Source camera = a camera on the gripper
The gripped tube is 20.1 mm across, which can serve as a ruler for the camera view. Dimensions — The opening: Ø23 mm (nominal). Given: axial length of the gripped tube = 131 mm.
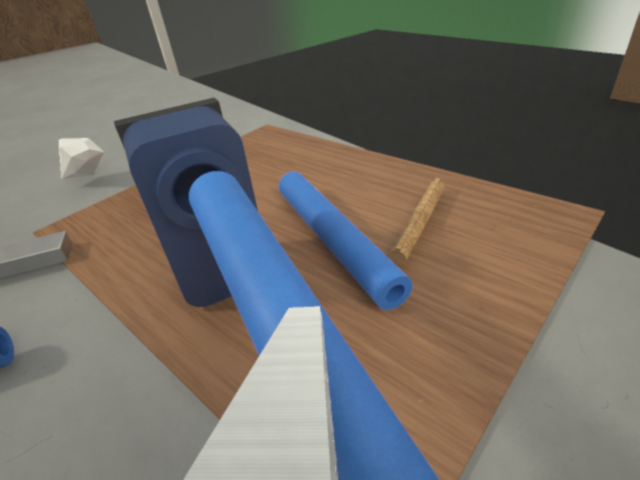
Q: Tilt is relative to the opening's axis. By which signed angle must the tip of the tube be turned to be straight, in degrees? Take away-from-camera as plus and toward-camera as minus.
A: +4°
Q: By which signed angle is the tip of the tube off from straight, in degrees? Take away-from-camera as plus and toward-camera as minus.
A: -4°
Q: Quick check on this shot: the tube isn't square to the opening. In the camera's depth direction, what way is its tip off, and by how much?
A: Toward the camera, 4°
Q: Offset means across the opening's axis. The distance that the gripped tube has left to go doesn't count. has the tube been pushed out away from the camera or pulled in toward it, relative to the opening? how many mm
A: pulled in toward the camera, 4.1 mm
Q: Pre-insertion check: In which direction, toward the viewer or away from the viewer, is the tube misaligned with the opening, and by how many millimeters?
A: Toward the viewer, 4.1 mm
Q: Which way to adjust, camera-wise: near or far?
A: Far.
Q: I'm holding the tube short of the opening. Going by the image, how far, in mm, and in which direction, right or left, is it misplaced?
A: 3.8 mm, right
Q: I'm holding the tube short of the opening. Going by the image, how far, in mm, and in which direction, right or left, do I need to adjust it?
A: 3.8 mm, left
